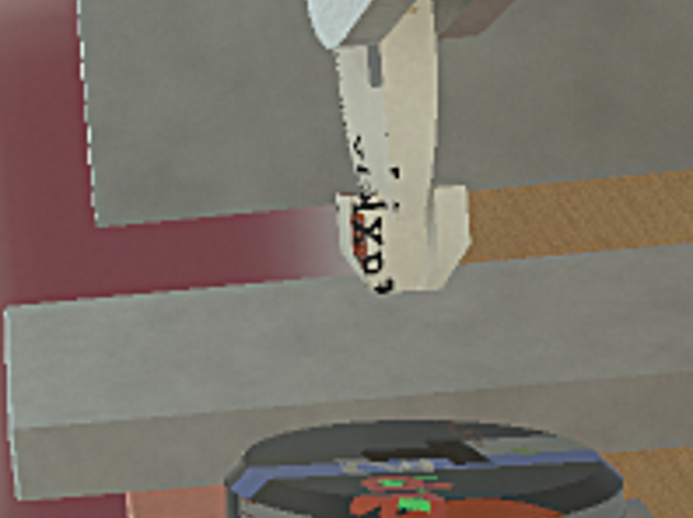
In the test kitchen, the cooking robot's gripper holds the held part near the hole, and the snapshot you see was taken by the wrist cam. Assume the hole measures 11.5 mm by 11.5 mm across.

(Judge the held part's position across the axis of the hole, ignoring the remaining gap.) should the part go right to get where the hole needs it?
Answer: yes
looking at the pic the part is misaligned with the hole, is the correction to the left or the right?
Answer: to the right
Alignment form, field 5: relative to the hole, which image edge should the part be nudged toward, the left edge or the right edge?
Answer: Right edge
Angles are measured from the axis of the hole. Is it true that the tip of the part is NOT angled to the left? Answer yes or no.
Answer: yes
